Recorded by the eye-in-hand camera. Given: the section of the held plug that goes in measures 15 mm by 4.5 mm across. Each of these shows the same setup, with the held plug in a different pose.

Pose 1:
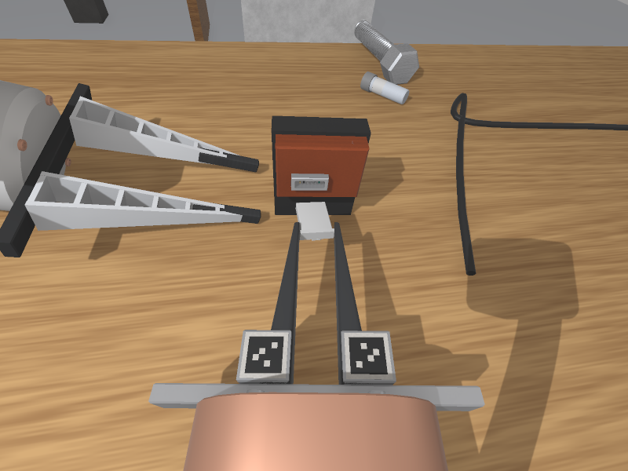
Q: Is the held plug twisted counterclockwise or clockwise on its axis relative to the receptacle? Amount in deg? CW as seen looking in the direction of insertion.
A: 3 degrees clockwise
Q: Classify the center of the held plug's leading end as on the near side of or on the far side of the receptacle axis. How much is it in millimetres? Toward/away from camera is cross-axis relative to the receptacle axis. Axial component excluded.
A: 5.0 mm to the far side
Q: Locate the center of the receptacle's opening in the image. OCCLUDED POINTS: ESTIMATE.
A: (309, 184)

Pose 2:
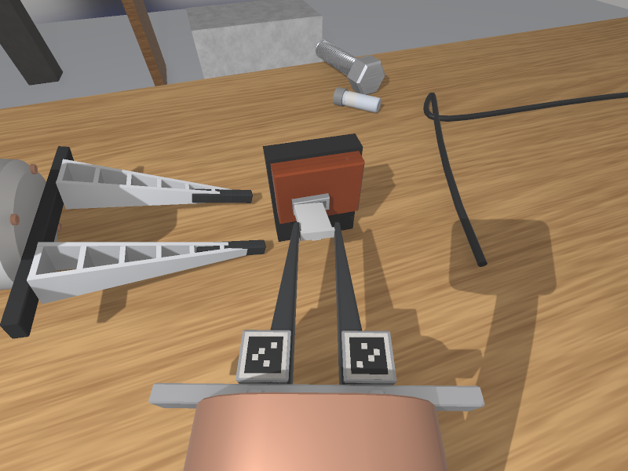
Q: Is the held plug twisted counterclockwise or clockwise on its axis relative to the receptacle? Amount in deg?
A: 7 degrees clockwise
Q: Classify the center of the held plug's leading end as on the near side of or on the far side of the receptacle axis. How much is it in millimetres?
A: 1.4 mm to the near side
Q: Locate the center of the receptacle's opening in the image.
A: (311, 206)

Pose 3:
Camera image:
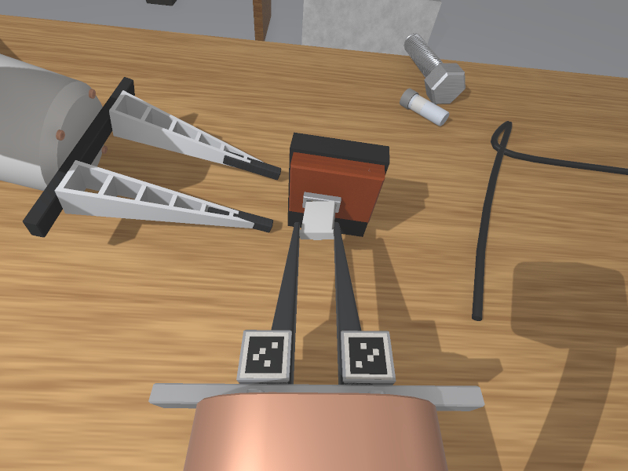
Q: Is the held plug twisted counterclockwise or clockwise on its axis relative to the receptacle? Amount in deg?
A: 14 degrees counterclockwise
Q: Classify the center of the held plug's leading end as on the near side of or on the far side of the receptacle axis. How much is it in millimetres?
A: 1.8 mm to the near side
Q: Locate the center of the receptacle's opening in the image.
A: (321, 205)

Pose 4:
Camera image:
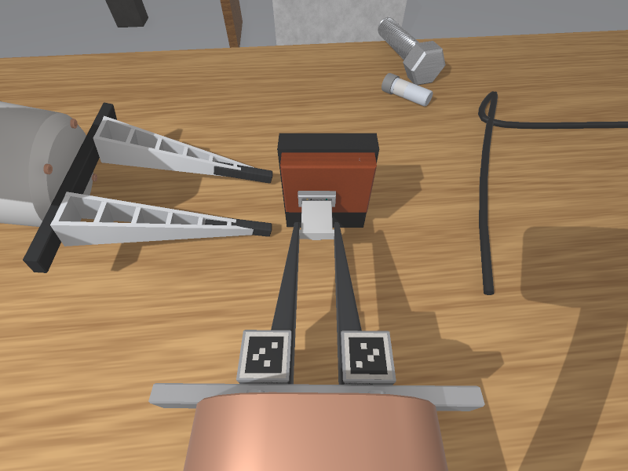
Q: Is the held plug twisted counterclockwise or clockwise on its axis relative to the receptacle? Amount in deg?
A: 0 degrees
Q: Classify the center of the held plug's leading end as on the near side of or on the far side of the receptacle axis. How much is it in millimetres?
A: 0.0 mm
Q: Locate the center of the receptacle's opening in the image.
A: (316, 201)
